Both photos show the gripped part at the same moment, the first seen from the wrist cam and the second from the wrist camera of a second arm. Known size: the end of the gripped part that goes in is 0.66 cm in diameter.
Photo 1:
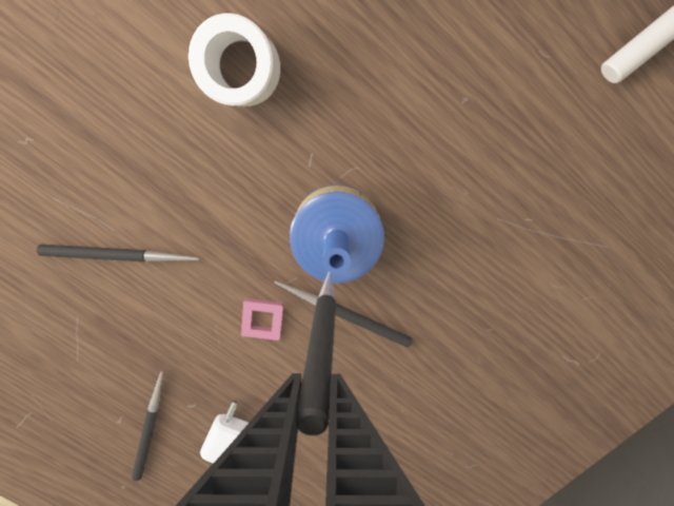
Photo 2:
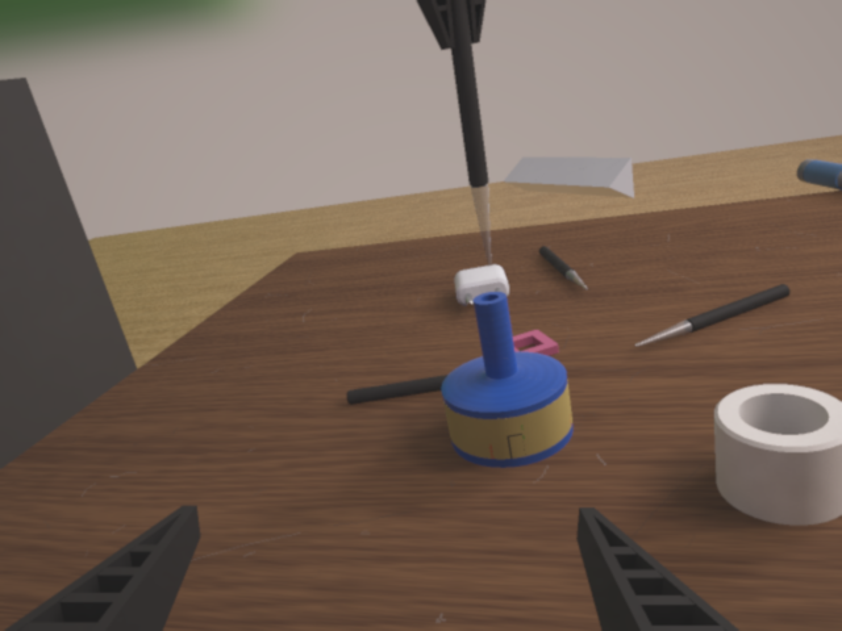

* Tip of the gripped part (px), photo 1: (329, 273)
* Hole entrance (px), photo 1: (336, 261)
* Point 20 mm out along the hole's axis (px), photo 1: (336, 277)
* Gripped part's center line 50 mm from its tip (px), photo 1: (323, 326)
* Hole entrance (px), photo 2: (489, 297)
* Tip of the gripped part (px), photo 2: (489, 266)
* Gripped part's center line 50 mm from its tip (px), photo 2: (472, 134)
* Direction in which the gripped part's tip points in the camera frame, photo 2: [0.16, 0.92, 0.37]
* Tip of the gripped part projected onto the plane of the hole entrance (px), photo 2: (494, 294)
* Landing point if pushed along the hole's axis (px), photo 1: (330, 263)
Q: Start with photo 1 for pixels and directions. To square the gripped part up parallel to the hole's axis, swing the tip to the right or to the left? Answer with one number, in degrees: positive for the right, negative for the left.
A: -1
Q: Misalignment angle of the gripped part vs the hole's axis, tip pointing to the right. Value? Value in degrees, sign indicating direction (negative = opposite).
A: 1
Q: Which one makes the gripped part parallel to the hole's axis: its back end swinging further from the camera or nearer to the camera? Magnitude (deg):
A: Further, 1°
